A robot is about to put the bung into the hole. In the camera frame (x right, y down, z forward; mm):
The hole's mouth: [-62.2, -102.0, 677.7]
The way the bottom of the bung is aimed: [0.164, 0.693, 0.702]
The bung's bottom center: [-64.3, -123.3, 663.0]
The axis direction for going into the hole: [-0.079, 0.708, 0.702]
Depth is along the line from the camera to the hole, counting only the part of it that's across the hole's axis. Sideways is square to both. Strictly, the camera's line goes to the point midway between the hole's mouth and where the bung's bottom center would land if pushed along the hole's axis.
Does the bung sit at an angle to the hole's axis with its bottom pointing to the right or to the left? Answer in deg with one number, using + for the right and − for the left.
+14

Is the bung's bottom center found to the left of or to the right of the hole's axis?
left

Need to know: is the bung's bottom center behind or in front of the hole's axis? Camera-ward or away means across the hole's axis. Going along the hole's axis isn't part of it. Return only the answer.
behind
